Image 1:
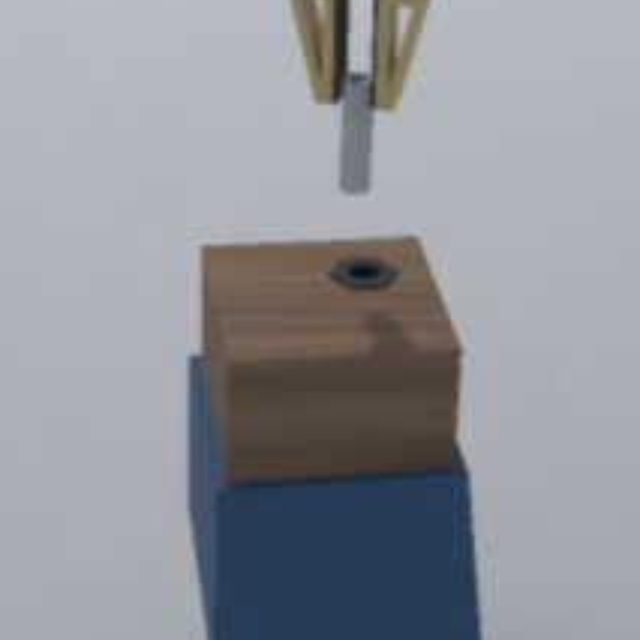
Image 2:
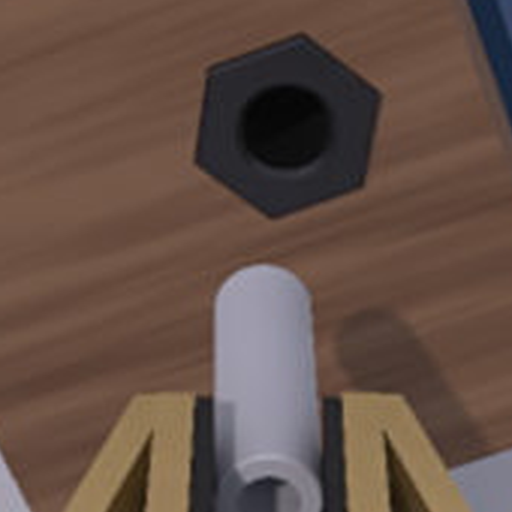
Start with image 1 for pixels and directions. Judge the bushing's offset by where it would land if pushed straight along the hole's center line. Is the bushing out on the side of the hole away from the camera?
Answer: No

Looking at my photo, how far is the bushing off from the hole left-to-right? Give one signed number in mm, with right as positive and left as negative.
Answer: -3.1 mm
